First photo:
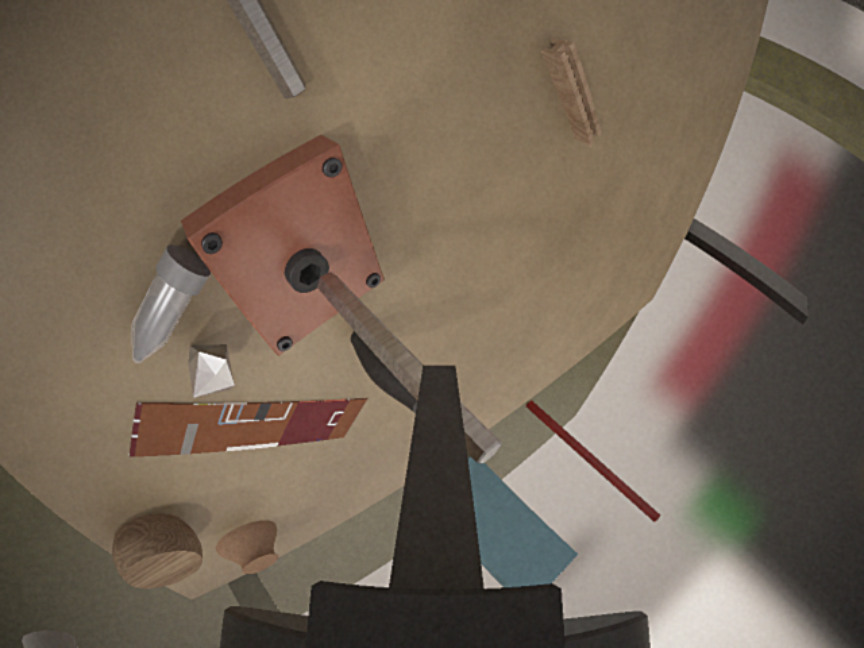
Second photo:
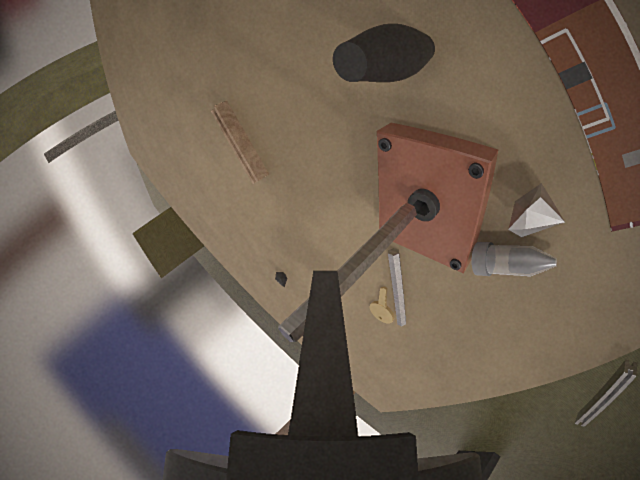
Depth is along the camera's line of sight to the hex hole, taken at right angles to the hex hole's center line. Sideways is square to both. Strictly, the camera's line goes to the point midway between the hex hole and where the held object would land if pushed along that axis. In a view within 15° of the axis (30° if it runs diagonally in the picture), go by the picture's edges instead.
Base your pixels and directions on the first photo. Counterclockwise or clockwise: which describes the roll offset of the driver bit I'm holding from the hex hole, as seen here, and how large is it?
Clockwise, 10°.
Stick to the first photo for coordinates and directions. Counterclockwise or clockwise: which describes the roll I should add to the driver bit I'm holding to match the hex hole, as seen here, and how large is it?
Counterclockwise, 10°.
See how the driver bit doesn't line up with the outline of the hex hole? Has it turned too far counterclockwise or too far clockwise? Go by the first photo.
clockwise
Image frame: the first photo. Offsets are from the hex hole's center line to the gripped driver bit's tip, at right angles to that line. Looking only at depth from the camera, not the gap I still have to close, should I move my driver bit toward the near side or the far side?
Toward the near side.
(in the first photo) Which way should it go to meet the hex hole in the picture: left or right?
Left
